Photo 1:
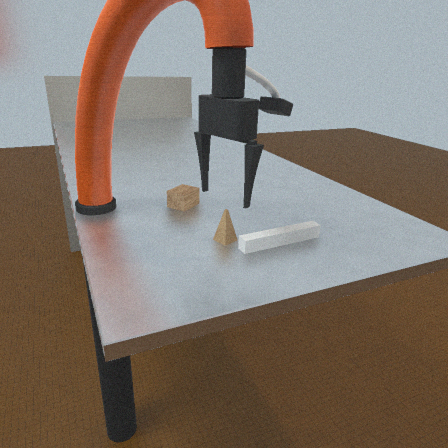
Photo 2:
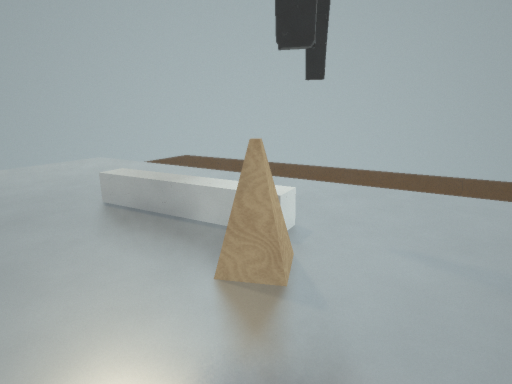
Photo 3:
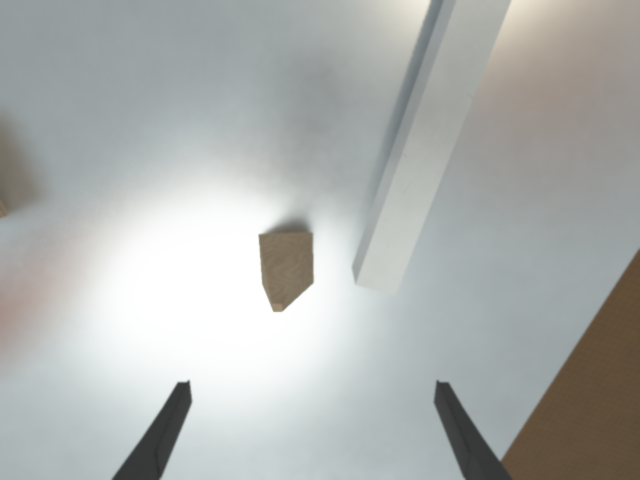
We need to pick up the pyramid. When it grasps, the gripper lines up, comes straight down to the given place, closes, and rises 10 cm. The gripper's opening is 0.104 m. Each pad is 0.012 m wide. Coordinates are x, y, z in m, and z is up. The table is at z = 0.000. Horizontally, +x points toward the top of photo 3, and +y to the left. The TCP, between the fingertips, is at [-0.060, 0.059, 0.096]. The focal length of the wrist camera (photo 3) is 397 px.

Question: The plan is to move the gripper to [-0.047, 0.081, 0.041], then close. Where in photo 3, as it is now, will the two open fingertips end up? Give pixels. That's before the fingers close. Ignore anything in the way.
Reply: [179, 303] and [369, 304]

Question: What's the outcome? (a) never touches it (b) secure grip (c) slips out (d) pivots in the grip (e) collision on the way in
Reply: b
